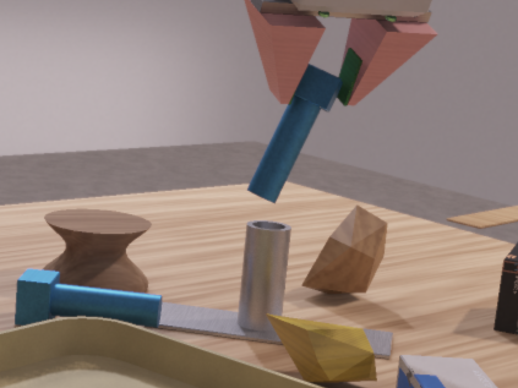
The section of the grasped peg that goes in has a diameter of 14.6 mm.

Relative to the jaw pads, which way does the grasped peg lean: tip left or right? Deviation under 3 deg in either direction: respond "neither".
left
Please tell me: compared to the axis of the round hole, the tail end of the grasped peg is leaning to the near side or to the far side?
far side
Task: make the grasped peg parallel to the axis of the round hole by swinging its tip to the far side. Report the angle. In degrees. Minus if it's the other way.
8.3
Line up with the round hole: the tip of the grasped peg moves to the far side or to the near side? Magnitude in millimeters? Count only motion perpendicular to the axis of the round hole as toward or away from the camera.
Hard to tell from this view: somewhere between 10.0 mm to the near side and 2.0 mm to the far side. I'd look again from closer, or from another side.
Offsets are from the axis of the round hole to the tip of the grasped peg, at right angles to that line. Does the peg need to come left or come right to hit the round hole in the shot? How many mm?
Right, 5.0 mm
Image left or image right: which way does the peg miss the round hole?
Image left
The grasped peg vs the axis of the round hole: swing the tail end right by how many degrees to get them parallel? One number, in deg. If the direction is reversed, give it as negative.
-20.1
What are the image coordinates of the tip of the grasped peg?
(260, 196)
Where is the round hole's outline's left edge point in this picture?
(252, 223)
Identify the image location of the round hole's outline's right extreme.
(285, 227)
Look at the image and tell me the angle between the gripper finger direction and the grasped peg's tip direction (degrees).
28.6
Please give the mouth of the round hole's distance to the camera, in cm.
61.4 cm
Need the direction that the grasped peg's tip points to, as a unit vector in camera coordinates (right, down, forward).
[-0.43, 0.90, 0.09]
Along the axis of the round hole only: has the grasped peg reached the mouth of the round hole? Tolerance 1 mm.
no
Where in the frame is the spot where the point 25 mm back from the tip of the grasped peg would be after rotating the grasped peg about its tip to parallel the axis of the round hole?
(266, 142)
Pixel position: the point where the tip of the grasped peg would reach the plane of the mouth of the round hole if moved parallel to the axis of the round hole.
(258, 222)
